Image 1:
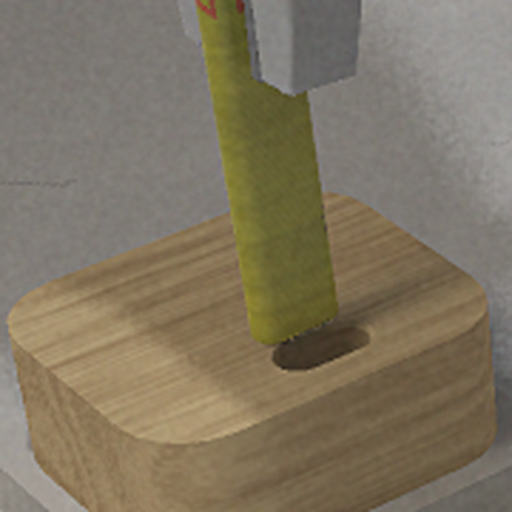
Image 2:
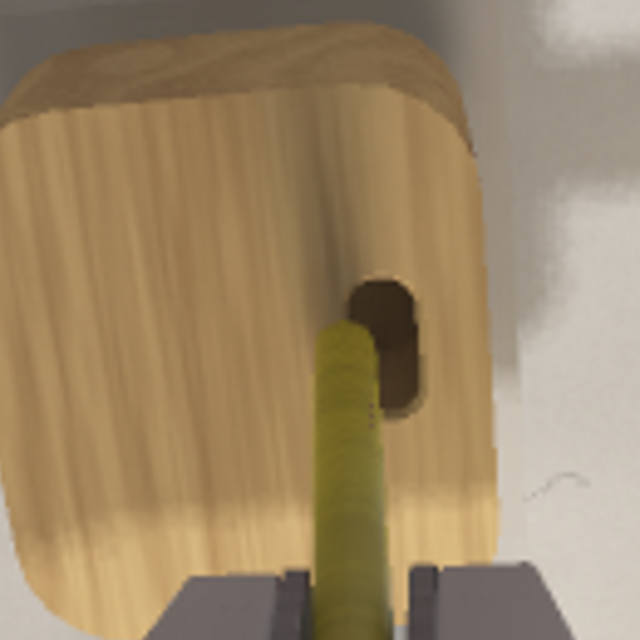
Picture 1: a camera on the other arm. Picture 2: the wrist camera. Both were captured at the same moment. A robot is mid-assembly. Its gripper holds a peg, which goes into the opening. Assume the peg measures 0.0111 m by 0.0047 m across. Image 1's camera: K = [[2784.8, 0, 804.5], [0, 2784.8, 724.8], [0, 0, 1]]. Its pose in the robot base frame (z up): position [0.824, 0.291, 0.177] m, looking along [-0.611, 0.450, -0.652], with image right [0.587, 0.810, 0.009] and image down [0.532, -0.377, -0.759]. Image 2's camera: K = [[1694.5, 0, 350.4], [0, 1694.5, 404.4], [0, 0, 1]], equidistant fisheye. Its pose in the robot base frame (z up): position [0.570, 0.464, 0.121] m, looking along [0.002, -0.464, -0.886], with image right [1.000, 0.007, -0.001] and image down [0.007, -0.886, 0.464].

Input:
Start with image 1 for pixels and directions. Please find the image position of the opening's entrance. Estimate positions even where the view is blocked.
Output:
(323, 345)
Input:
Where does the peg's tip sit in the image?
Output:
(295, 326)
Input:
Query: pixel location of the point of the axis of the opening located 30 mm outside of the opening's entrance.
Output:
(295, 110)
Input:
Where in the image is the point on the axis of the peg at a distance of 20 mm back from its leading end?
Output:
(272, 175)
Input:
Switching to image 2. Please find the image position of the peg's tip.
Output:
(347, 380)
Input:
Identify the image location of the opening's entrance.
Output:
(384, 349)
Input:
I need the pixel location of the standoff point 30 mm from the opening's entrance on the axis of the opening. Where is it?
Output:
(392, 557)
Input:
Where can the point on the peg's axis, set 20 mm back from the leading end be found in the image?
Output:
(351, 521)
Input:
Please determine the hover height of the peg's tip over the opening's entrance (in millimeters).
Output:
1.7
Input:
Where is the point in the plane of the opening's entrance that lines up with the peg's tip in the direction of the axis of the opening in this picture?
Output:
(347, 370)
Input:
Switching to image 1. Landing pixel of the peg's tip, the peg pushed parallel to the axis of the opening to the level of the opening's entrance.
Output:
(297, 339)
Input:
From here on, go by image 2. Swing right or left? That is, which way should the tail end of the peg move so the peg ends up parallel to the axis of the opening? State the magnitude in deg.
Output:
1° left
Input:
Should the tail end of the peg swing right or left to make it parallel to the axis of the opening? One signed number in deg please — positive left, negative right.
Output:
1
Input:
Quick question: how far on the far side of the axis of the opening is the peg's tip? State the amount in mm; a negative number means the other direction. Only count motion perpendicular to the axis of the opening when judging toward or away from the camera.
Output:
1.8
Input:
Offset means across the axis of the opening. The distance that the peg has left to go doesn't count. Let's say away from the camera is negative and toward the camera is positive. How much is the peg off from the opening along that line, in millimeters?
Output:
-1.8 mm
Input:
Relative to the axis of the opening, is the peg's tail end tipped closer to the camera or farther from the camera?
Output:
Farther
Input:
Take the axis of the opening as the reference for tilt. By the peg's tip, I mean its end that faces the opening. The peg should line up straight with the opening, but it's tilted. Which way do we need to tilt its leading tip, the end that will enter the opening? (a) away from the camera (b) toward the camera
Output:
a
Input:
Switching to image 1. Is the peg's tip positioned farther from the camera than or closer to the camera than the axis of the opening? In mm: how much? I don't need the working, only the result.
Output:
1.9 mm farther
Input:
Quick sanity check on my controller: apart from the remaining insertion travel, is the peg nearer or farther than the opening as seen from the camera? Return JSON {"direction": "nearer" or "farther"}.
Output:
{"direction": "farther"}
